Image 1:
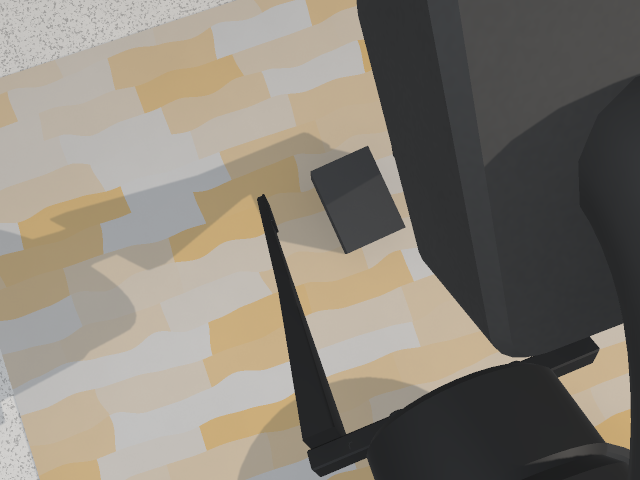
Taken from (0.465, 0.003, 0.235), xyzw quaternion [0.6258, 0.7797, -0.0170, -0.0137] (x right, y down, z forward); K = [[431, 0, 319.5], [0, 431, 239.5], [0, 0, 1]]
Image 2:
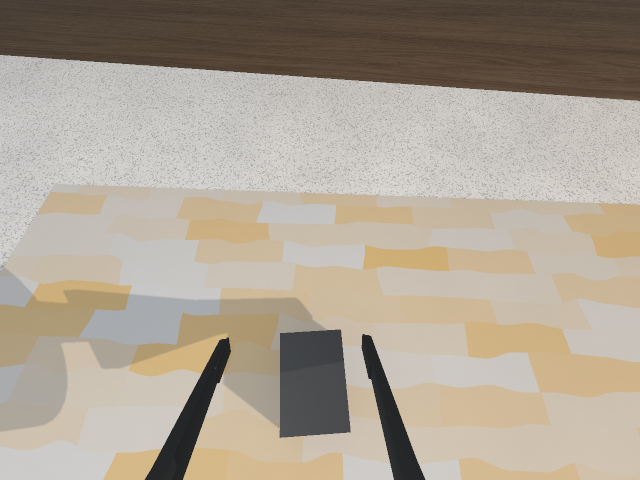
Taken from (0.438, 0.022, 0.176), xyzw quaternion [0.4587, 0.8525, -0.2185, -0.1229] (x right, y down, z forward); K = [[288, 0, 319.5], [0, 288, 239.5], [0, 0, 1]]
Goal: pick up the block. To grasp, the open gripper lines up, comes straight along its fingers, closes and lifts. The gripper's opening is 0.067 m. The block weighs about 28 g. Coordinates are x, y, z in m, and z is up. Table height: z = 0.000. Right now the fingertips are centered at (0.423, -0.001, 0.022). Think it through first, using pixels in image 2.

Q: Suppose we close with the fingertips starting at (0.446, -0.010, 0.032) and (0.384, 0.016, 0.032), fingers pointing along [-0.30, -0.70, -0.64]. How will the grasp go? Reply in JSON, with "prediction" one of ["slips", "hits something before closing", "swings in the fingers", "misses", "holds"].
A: Open fingertips: (249, 370) and (366, 292)
Their height above the table: 0.032 m
Way in: clear.
Between the pads: nothing. They close 0.009 m to the side of it.
Answer: {"prediction": "misses"}
